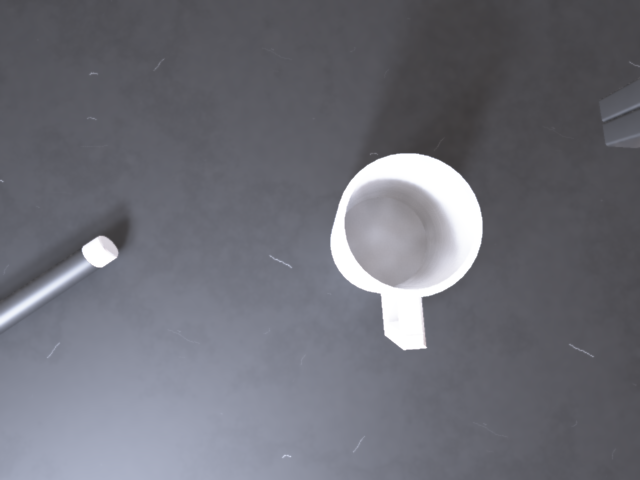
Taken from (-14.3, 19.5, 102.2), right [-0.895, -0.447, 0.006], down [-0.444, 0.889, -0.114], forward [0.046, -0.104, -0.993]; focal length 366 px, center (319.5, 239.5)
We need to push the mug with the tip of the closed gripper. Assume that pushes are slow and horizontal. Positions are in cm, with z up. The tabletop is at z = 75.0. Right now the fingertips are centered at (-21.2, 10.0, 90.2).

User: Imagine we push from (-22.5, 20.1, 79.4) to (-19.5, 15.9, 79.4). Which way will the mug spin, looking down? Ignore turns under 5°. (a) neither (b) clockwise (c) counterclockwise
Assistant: c
